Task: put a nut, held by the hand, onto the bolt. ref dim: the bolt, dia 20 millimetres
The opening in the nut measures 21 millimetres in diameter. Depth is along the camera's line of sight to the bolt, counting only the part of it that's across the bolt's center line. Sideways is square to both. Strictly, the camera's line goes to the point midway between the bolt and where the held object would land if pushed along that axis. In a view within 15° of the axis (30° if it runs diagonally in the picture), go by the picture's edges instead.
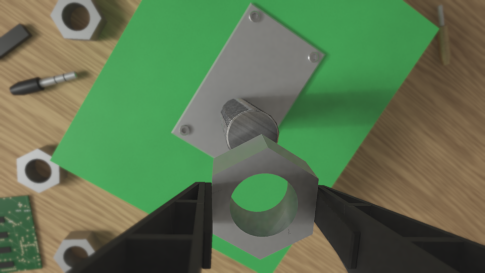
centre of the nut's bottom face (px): (258, 184)
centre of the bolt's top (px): (252, 136)
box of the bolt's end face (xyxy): [228, 111, 277, 160]
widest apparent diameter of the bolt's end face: 50 px
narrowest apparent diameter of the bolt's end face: 48 px
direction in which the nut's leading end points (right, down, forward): [-0.05, -0.24, 0.97]

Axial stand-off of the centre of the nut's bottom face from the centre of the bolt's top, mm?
Can't tell exactly from nearly end-on: roughly 0 to 9 mm. A look from the side would settle it.

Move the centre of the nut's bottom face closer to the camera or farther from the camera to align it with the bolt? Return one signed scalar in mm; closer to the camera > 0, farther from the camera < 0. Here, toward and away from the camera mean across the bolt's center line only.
15

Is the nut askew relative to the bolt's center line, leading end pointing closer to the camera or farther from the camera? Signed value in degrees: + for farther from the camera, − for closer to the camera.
-2

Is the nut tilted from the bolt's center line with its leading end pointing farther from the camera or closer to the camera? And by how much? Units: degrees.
2° closer

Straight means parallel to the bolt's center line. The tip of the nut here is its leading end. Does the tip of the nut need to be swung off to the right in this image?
No.

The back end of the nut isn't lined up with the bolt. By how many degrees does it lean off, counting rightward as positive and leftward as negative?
-4°
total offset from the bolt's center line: 16 mm
